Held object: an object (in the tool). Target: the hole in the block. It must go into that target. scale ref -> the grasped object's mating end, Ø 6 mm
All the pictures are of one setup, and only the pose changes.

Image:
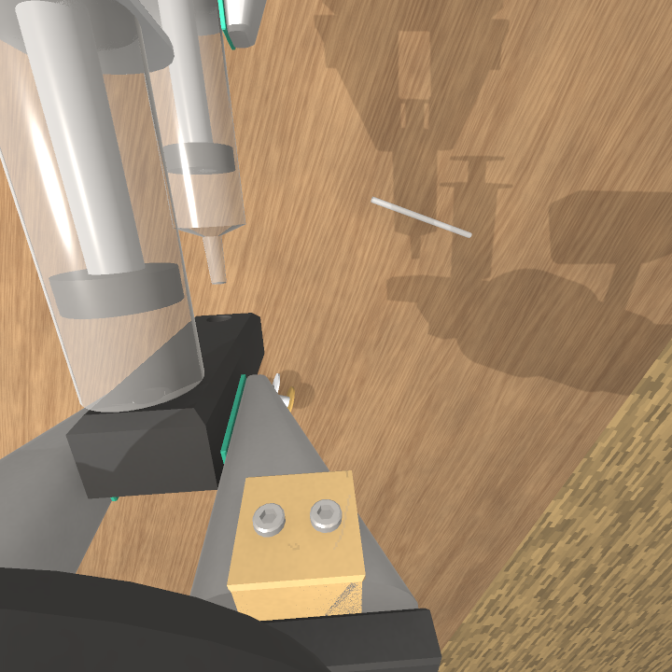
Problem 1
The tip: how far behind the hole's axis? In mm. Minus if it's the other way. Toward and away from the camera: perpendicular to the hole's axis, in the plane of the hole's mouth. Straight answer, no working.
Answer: -1.2
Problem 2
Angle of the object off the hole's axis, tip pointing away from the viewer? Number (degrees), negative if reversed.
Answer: 0
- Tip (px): (219, 283)
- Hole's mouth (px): (218, 318)
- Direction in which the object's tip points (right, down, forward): [0.05, 0.94, 0.34]

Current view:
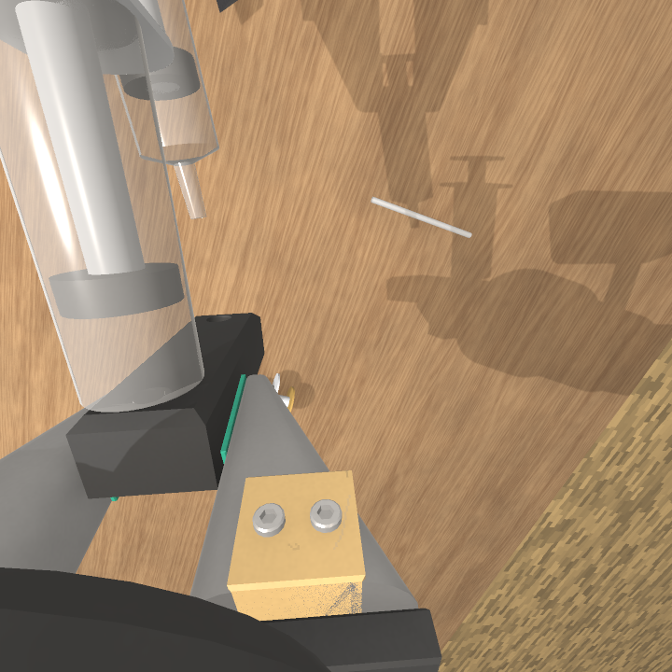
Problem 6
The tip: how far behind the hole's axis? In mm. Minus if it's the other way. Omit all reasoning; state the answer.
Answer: -3.5
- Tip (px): (198, 217)
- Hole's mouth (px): (218, 318)
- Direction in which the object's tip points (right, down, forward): [0.16, 0.92, 0.35]

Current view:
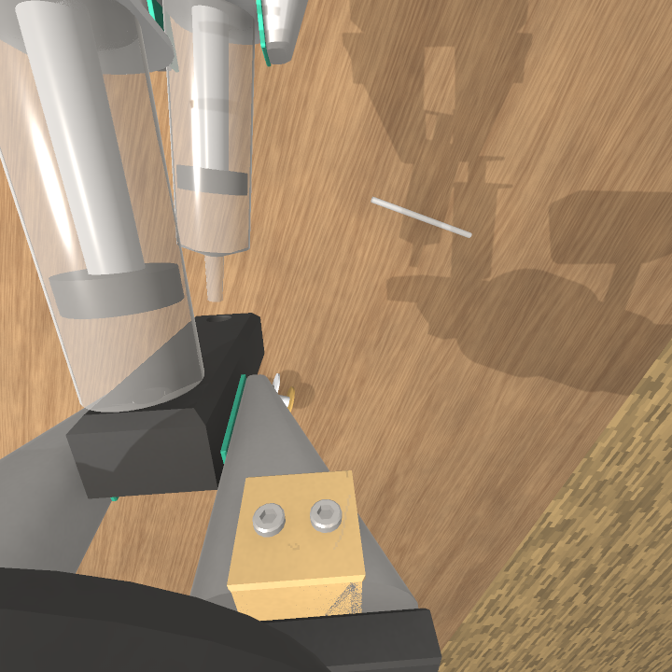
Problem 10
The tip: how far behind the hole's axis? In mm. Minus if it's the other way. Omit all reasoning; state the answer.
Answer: -1.3
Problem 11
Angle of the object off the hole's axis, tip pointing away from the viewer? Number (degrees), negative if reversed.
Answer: +7
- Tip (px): (215, 299)
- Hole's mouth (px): (218, 318)
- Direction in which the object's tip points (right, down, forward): [-0.11, 0.90, 0.41]

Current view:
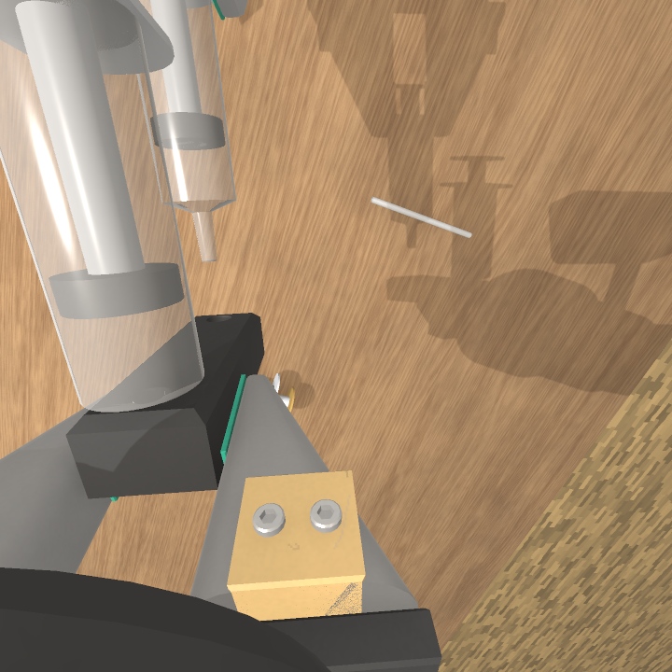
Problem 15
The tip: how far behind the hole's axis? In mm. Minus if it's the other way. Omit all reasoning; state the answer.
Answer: 0.0
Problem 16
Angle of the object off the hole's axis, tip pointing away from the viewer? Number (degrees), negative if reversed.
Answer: 0
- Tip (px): (209, 260)
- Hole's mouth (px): (218, 318)
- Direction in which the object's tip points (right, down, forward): [0.05, 0.94, 0.34]
